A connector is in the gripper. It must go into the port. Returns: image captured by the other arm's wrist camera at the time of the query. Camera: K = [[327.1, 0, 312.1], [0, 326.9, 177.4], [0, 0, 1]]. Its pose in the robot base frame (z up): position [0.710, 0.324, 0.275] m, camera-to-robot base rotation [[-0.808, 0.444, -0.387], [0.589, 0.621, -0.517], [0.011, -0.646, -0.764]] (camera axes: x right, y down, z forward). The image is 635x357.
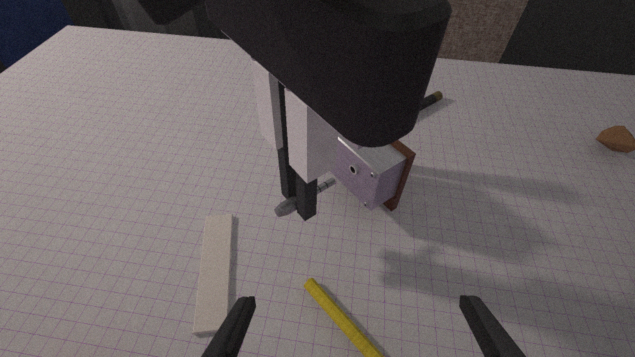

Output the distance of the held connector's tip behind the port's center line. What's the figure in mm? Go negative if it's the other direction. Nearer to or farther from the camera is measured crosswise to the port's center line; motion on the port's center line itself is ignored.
-0.1
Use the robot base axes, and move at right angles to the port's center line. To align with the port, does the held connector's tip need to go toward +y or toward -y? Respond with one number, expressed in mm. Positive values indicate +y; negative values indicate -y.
0.0
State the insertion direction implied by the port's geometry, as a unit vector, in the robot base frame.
[-1.00, 0.00, 0.00]
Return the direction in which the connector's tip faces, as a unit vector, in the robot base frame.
[-1.00, 0.00, 0.00]
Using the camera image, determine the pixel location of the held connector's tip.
(334, 180)
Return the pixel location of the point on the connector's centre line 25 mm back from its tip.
(310, 193)
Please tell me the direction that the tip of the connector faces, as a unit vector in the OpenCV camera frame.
[0.81, -0.44, 0.39]
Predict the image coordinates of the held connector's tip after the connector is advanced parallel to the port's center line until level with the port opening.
(352, 169)
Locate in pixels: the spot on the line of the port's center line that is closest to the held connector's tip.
(334, 180)
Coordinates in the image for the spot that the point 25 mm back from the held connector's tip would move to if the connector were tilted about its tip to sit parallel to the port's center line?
(310, 193)
